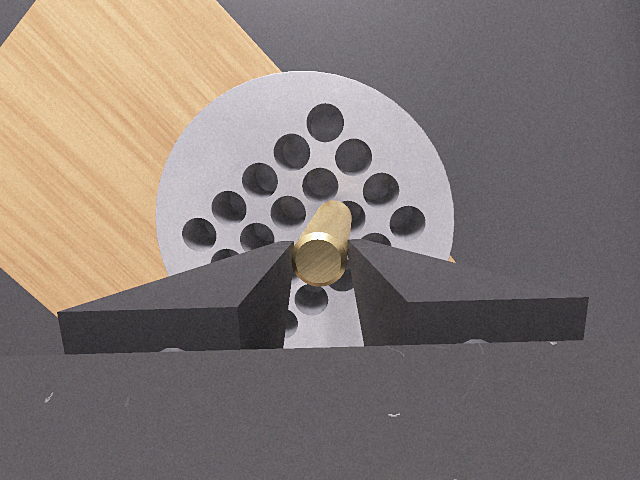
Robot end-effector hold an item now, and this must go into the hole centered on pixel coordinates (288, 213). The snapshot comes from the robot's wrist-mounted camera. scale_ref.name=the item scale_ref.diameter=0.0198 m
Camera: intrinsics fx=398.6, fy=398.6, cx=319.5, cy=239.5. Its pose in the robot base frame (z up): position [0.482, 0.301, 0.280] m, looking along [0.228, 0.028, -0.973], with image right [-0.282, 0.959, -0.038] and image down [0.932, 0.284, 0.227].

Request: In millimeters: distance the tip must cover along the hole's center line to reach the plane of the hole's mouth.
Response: Unclear when looking along the axis: probably 3 to 27 mm. A side view would settle it.
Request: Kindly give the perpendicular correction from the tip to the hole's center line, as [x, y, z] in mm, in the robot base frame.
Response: [7.0, -25.6, 0.0]
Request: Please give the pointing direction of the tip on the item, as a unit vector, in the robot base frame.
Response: [-0.02, 0.05, -1.00]
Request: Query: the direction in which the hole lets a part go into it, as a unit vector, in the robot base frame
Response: [0.00, 0.00, -1.00]
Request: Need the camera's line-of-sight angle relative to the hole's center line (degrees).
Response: 11.5°
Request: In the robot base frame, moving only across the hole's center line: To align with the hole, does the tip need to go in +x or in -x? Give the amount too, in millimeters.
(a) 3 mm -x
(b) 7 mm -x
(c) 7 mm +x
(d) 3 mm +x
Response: c
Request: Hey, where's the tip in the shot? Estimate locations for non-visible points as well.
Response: x=333, y=217
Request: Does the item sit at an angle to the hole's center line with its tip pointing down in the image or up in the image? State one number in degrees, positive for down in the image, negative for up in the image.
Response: -0.2
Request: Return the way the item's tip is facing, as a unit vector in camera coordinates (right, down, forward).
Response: [0.10, -0.23, 0.97]
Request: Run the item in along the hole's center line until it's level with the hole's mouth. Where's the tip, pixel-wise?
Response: x=333, y=214
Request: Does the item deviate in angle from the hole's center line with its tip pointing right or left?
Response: right
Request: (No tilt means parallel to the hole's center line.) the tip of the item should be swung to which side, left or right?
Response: left
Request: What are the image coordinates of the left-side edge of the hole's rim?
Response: x=270, y=213
